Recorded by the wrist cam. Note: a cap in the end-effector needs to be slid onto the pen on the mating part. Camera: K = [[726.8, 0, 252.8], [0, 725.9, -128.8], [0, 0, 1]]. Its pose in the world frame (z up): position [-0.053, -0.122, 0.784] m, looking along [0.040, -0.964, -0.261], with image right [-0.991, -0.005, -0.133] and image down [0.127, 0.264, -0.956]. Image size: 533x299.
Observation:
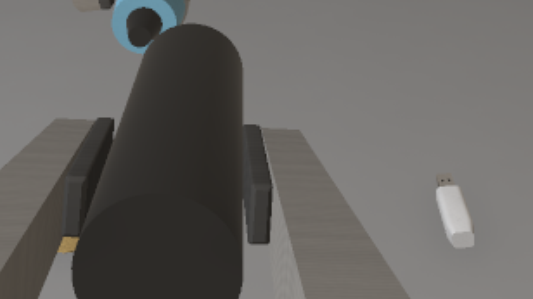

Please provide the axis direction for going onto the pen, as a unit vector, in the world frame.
[0.00, -1.00, -0.05]
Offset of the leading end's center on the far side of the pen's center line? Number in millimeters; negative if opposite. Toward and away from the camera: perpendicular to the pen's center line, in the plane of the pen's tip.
-3.3
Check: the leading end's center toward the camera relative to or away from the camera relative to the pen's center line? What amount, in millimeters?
3.3 mm toward
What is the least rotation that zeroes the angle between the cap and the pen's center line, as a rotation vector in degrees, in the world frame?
[-5, 0, -2]
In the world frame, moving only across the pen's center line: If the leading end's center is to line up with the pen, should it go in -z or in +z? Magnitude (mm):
1.3 mm +z
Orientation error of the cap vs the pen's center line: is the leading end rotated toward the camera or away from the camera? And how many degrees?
5° away
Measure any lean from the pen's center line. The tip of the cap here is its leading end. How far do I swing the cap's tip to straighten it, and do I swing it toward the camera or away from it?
5°, toward the camera
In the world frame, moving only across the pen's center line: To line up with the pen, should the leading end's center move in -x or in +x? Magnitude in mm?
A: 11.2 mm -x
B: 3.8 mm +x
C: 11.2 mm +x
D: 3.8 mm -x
C
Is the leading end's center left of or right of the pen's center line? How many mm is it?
10.8 mm right
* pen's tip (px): (139, 37)
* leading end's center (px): (191, 72)
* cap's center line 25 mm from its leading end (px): (179, 146)
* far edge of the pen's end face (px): (136, 47)
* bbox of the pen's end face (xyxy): [128, 26, 150, 47]
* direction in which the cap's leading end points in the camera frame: [-0.01, -0.13, 0.99]
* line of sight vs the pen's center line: 27°
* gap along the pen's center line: 14.0 mm
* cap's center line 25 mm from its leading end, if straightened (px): (174, 161)
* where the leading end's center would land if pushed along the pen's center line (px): (198, 36)
